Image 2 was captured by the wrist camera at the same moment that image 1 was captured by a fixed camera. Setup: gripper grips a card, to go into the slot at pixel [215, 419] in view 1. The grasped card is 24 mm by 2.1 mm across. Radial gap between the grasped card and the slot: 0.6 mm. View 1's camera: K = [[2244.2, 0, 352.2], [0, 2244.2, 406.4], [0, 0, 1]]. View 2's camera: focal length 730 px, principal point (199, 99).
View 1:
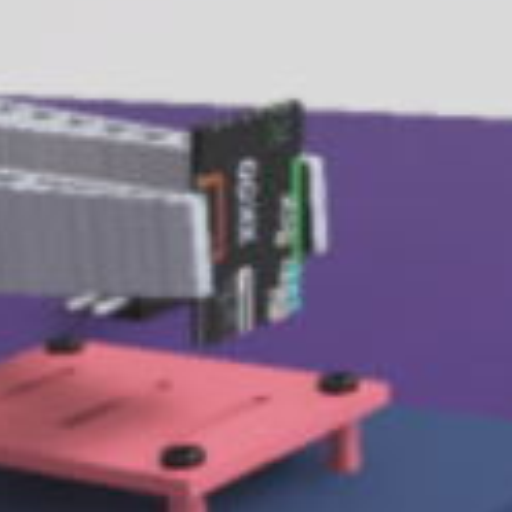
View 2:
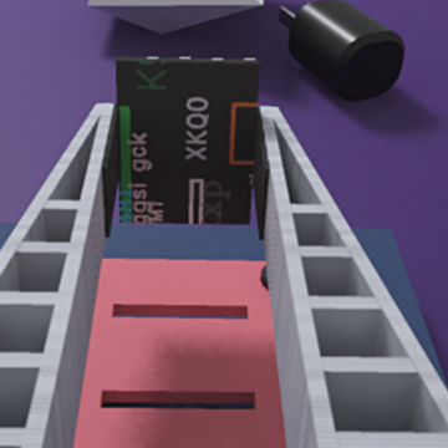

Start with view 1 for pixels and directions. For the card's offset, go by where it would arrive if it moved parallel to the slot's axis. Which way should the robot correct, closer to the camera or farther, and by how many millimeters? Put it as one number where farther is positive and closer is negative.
+5.1 mm

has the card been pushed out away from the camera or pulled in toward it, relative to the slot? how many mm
pulled in toward the camera, 5.1 mm

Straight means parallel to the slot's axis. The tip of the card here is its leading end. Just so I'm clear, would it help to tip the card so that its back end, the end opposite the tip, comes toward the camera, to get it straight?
No

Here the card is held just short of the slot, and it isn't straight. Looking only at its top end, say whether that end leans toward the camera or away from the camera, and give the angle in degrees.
Toward the camera, 3°

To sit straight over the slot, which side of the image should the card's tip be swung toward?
Right

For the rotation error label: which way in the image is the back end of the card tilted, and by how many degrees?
Right, 4°

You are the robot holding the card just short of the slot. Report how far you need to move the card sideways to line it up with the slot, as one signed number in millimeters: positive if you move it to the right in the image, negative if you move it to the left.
-5.7 mm

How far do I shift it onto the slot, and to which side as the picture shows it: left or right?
5.7 mm to the left

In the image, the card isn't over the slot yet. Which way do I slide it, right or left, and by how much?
Left, 5.7 mm
